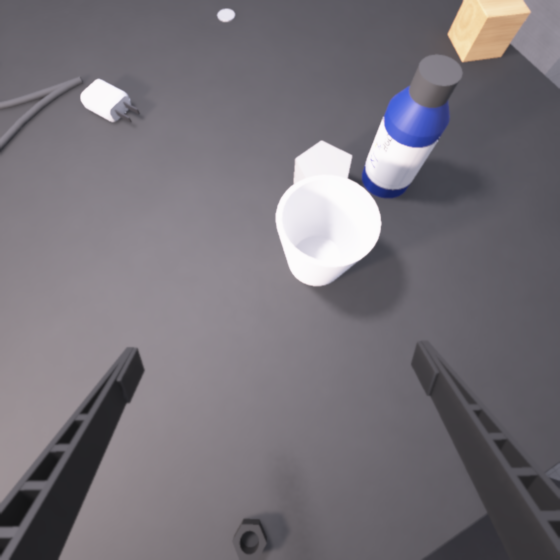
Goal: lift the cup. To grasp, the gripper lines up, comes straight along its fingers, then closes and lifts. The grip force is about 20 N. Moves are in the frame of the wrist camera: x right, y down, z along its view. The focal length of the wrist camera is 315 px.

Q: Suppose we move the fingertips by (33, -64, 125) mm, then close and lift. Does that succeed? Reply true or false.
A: true

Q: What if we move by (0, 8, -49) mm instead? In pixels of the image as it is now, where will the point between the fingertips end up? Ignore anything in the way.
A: (277, 442)

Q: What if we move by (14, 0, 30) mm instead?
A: (307, 340)

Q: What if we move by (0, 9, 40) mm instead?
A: (278, 353)

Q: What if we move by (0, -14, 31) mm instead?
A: (278, 310)

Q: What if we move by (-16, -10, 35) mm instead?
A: (246, 319)

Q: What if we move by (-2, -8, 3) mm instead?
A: (273, 333)

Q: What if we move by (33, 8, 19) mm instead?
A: (354, 362)

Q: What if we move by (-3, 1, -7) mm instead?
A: (270, 361)
